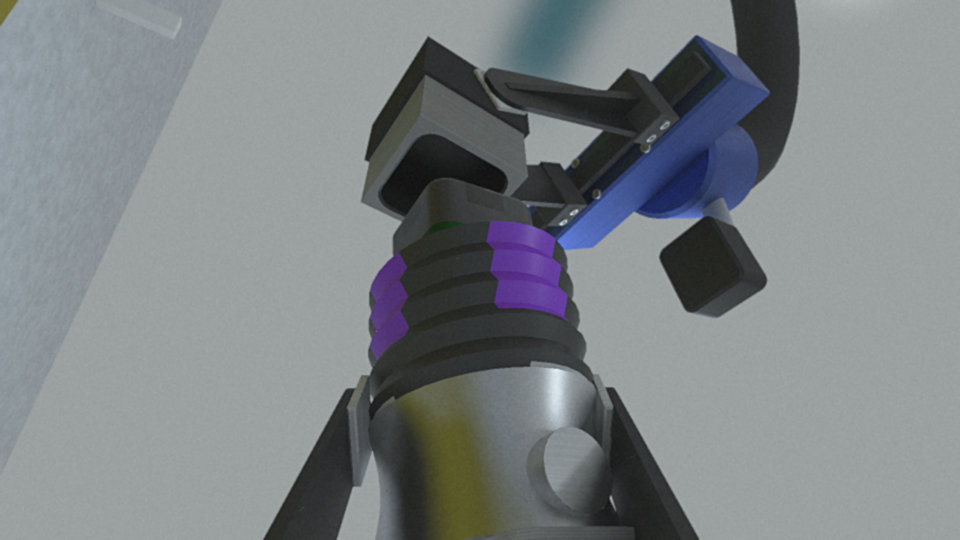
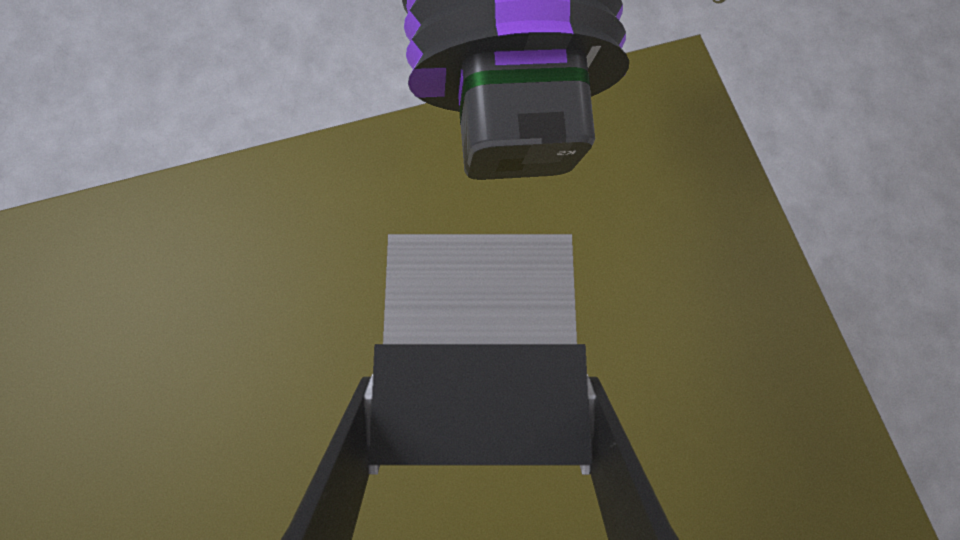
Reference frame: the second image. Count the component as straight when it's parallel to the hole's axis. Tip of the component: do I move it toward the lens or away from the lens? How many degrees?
Toward the lens, 10°
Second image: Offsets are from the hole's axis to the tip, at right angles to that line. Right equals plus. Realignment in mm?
-12.0 mm
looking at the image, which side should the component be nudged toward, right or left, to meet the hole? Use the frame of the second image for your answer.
left
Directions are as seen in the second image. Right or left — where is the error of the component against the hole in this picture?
Right
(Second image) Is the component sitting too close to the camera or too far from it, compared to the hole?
Too far
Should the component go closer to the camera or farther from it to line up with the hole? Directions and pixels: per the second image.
Closer
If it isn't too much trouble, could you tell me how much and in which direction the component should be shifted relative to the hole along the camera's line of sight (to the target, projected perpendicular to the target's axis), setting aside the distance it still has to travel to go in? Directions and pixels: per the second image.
1.0 mm toward the camera
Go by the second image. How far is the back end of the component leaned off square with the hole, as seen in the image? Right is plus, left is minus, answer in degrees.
-4°
